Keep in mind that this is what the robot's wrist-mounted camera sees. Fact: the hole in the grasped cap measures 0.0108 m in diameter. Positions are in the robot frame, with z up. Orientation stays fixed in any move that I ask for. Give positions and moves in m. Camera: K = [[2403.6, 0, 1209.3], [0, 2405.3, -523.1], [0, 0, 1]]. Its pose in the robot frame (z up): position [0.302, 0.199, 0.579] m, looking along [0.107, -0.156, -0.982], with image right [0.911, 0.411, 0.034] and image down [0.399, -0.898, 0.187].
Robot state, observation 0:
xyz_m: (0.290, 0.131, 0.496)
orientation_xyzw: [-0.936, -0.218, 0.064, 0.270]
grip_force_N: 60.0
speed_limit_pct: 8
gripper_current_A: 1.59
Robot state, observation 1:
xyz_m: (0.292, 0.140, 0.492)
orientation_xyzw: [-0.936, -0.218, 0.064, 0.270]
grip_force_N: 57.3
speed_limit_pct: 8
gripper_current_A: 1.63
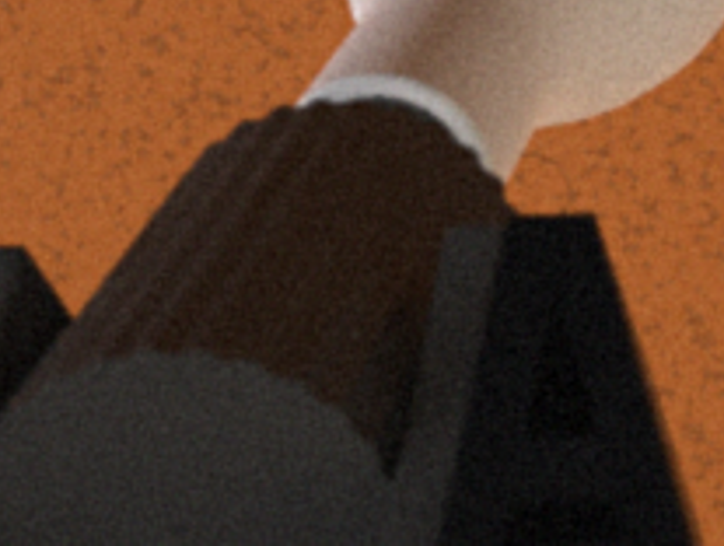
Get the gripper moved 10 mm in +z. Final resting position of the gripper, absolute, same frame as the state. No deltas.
(0.292, 0.140, 0.502)
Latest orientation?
[-0.936, -0.218, 0.064, 0.270]
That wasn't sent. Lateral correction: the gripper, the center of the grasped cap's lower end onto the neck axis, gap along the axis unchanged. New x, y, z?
(0.291, 0.140, 0.492)
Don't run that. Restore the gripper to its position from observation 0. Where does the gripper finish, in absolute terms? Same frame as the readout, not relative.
(0.290, 0.131, 0.496)
